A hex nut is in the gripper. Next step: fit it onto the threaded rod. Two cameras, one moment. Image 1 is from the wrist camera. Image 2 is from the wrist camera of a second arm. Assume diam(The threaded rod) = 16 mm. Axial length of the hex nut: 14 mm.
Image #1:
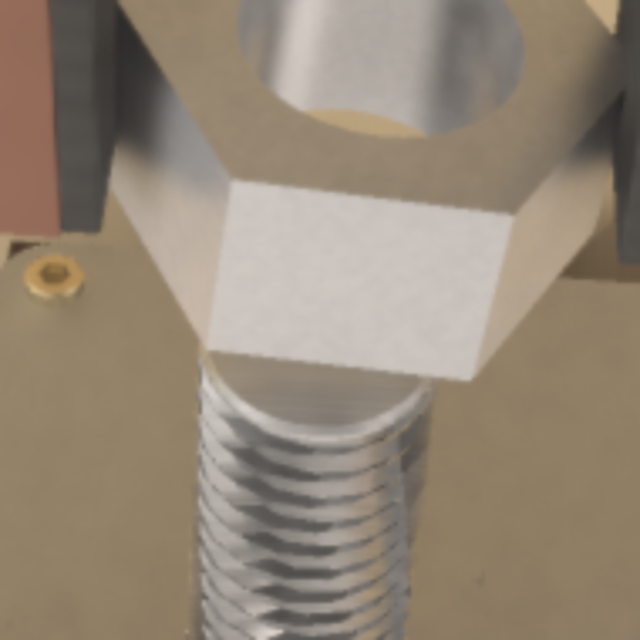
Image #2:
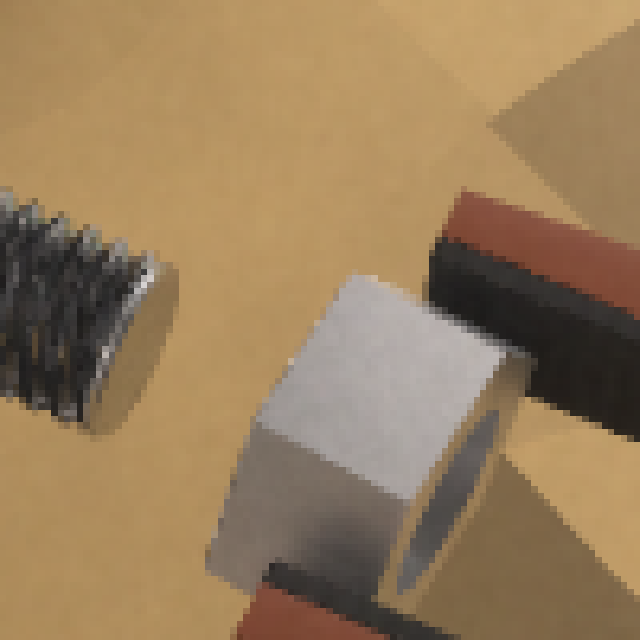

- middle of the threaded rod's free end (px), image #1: (320, 337)
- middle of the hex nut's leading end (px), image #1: (348, 203)
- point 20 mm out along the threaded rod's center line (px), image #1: (339, 109)
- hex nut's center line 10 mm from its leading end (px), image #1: (372, 81)
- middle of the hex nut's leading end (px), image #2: (297, 422)
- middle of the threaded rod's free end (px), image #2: (139, 353)
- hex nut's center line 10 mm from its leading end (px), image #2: (408, 480)
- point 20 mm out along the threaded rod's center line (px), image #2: (365, 453)
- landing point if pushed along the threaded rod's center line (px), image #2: (133, 349)
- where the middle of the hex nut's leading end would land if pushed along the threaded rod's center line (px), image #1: (334, 364)
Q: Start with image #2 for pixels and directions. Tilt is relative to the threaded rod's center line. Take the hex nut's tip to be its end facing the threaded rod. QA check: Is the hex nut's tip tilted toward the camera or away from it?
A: The tip is tilted 2.0° away from the camera.
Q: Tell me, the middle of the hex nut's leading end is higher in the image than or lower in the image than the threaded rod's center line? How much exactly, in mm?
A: 0.0 mm
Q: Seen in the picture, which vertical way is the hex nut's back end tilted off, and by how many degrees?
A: Down, 3.9°
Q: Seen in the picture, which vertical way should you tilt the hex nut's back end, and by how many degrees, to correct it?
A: Up, 3.9°
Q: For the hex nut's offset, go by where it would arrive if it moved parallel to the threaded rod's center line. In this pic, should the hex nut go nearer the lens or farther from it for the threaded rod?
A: Farther
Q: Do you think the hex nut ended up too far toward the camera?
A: Yes
